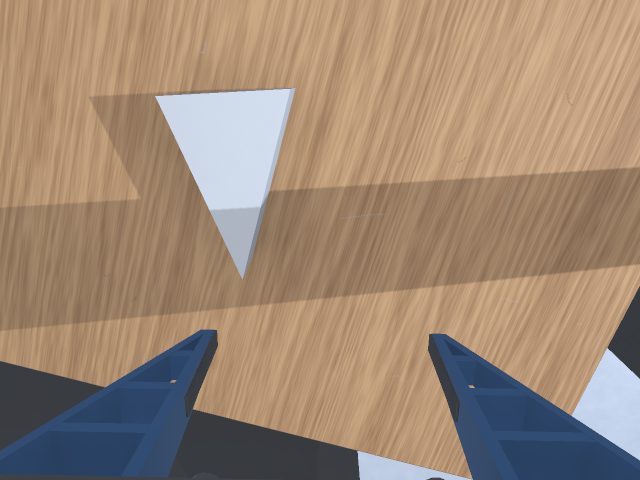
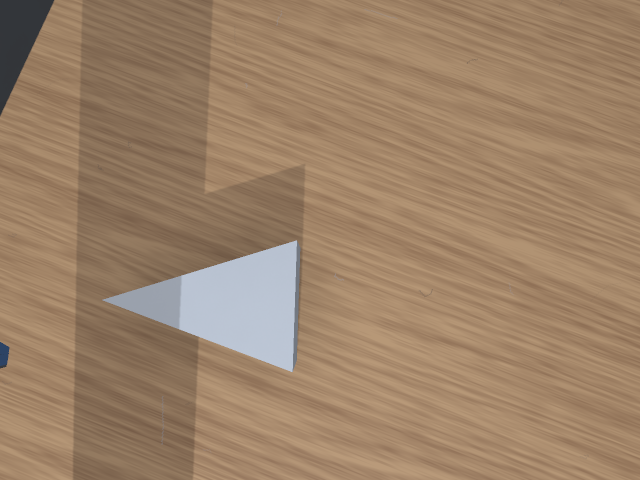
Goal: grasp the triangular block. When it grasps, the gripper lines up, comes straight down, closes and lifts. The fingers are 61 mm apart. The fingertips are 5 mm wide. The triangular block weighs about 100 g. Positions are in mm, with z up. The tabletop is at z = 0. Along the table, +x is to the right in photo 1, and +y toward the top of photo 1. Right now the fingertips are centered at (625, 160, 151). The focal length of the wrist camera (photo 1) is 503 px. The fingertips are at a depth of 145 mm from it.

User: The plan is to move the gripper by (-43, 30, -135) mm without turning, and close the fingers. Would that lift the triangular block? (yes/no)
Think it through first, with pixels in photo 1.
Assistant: Open fingertips: (186, 162) and (301, 164)
Their height above the table: 16 mm
Way in: clear.
The fingers overlap it by 23 mm from their tips.
Width at the pads: 39 mm
Once gripped, the pads press on it about 20° from head-on.
Weight: about 100 g
Center of mass: (236, 154), 5 mm horizontally from the middle of where it's gripped
The pads can hold that.
Answer: yes

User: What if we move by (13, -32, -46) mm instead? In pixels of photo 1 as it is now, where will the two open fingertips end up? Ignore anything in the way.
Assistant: (279, 354) and (433, 357)

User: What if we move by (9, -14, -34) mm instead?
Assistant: (263, 326) and (433, 329)

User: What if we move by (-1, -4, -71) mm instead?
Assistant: (249, 264) and (392, 267)

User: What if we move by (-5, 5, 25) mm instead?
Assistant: (174, 368) and (429, 373)
